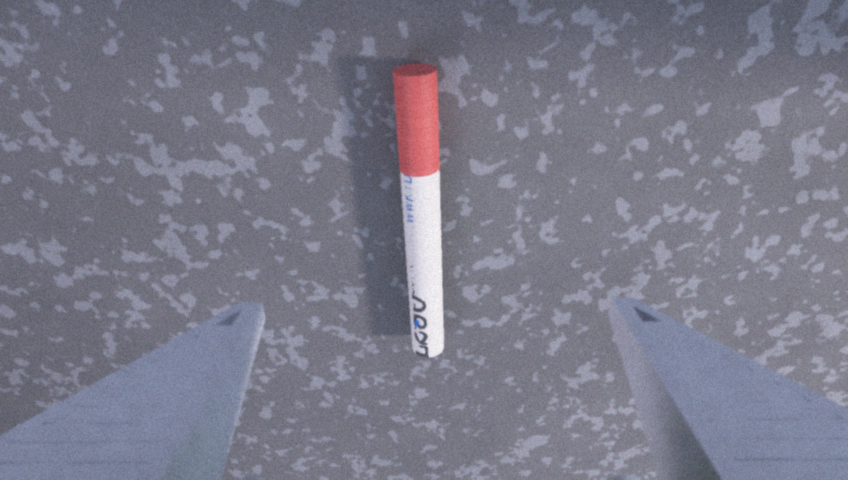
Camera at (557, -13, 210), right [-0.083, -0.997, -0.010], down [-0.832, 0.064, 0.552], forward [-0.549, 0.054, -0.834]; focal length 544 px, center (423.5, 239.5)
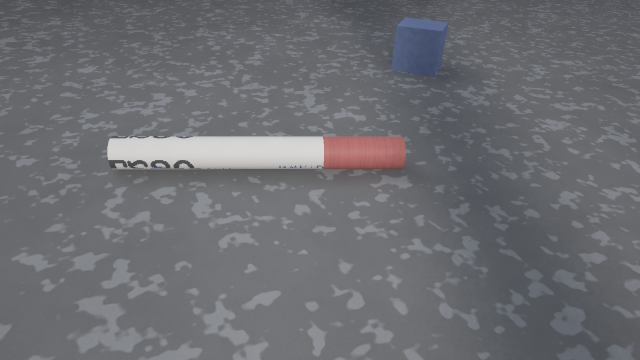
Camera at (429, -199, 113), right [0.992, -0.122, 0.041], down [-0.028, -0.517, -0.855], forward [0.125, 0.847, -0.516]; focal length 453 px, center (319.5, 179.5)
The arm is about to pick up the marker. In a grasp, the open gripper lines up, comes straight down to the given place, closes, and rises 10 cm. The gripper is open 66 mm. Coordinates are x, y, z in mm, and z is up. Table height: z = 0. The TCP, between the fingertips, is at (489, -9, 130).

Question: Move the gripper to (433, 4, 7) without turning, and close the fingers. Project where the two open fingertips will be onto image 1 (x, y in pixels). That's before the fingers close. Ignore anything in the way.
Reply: (338, 224) and (489, 222)

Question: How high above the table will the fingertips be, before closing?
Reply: 7 mm

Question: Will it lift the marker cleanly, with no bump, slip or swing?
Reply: Yes

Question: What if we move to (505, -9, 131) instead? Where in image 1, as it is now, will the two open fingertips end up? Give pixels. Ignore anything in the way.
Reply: (240, 241) and (620, 237)

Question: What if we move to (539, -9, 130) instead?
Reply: (176, 36) and (648, 27)
